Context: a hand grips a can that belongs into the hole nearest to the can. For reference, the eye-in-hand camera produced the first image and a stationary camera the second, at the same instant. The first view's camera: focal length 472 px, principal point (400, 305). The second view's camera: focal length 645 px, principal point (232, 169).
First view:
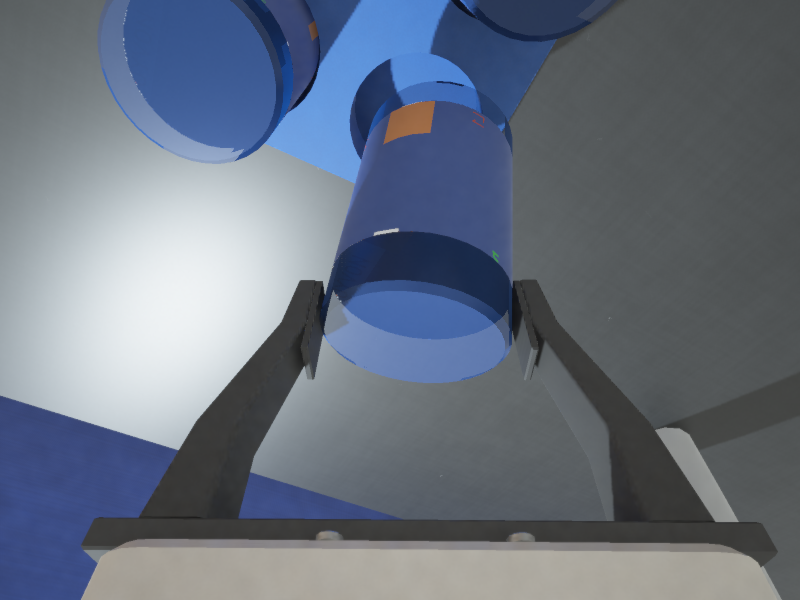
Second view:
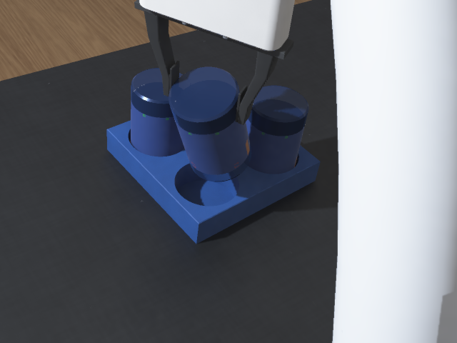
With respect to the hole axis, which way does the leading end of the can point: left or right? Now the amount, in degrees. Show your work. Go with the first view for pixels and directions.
Leading end at (439, 145)
50 mm back along its center line: (427, 234)
If it were straight, that would be at (447, 195)
The difference has a component of 23.3 px left
At about 2.9 px/mm, that's 23.3 / 2.9 = 8.0 mm
Its tail end leans asin(8.0 / 50) = 9° that way, so its leading end points right
Final answer: Right, 9°

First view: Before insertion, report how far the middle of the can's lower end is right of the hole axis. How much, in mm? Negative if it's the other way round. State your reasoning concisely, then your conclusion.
Leading end at (439, 145), hole at (416, 126)
Gap along the axis ≈ 36.9 mm
Pushed straight in, it lands at (435, 120)
Its miss has a component of 20.3 px right
Scale that way ≈ 2.08 px/mm
Offset = 20.3 / 2.08 = 9.8 mm
Final answer: 9.8

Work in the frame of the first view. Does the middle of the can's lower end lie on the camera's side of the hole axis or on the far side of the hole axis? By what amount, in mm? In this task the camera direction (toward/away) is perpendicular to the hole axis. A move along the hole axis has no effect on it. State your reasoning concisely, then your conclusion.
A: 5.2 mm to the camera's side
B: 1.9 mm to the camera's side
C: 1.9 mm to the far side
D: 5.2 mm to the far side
The first view: leading end at (439, 145), hole at (416, 126)
The second view: leading end at (220, 156), hole at (206, 182)
Let g be the gap along the axis, d the offset away from the first view's camera, and s the offset to the right in the first view
s ≈ 9.7 mm
In the first view it looks 7.9 mm out along the axis: 0.28 g + 0.96 d - 0.07 s = 7.9
In the second view it looks 26.2 mm out along the axis: 0.72 g - 0.67 d - 0.18 s = 26.2
Solving: g = 37.1 mm, d = -1.9 mm
Final answer: B

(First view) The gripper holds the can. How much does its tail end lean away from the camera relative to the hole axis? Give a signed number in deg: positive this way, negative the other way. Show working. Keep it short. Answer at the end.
Leading end at (439, 145)
50 mm back along its center line: (427, 234)
If it were straight, that would be at (447, 195)
The difference has a component of 40.2 px away from the camera
At about 2.62 px/mm, that's 40.2 / 2.62 = 15.3 mm
Its tail end leans asin(15.3 / 50) = 18° that way, so its leading end points towards the camera
Final answer: 18
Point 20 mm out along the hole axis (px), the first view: (416, 140)
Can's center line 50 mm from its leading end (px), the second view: (212, 125)
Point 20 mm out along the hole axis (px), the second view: (208, 167)
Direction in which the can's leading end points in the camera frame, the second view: [0.14, 0.54, 0.83]
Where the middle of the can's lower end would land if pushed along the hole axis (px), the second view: (216, 184)
